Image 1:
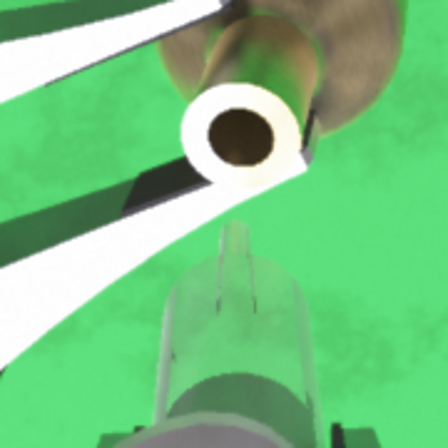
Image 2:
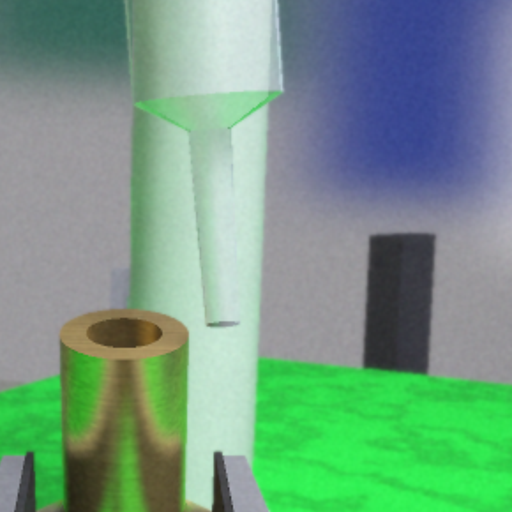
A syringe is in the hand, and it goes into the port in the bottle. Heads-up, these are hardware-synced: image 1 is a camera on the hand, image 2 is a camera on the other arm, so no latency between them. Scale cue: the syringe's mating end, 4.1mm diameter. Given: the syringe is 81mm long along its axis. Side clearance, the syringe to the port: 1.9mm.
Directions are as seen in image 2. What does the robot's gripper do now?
Tilt the syringe's rear end 5° to the right and 12° nearer to the camera, pivoting on its leading end. Shift the syringe 9.9 mm to the left and 4.6 mm further from the camera. Then push it straight in.
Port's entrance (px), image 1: (240, 137)
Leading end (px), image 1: (235, 233)
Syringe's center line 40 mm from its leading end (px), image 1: (237, 412)
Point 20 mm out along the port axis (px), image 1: (210, 230)
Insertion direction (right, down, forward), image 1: [0.13, -0.43, 0.89]
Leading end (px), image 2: (222, 324)
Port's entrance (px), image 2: (124, 332)
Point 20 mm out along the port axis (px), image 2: (124, 143)
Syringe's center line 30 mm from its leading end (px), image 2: (201, 14)
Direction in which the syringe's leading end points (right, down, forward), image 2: [0.08, 0.99, 0.08]
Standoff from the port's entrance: 3.0 mm
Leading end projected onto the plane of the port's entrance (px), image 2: (221, 352)
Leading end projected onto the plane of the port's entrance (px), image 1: (239, 220)
